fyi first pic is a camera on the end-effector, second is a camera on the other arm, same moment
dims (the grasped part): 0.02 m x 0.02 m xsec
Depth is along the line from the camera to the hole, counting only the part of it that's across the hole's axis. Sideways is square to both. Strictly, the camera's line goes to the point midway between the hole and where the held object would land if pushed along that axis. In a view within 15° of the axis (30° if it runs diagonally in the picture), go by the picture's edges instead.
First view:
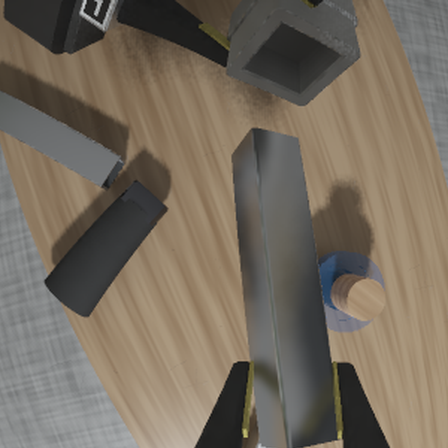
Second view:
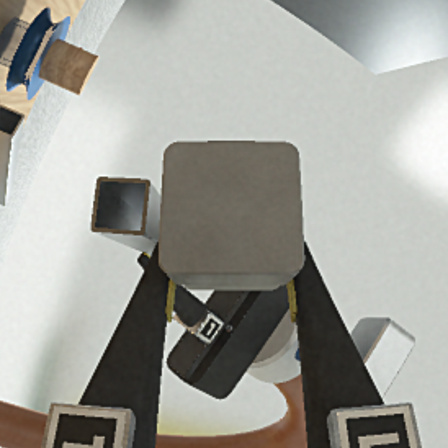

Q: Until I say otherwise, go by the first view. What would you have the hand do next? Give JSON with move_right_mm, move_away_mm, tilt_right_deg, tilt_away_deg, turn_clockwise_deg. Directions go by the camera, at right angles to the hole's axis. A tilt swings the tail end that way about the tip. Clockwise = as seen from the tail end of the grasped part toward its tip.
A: {"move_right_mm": 8.9, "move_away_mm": -40.4, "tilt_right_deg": -6, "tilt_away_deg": -4, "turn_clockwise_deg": 4}
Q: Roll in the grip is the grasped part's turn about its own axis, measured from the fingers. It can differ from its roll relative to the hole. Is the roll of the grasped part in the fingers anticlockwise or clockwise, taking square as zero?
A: clockwise
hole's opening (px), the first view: [292, 62]
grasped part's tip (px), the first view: [264, 147]
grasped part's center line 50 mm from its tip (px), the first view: [278, 265]
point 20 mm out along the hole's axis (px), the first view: [292, 102]
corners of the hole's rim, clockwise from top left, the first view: [282, 24], [342, 56], [300, 95], [243, 70]
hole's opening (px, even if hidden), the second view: [231, 243]
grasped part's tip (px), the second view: [120, 205]
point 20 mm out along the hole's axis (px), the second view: [231, 255]
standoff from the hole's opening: 2.3 mm
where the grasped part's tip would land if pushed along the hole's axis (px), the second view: [118, 203]
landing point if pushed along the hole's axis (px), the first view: [264, 142]
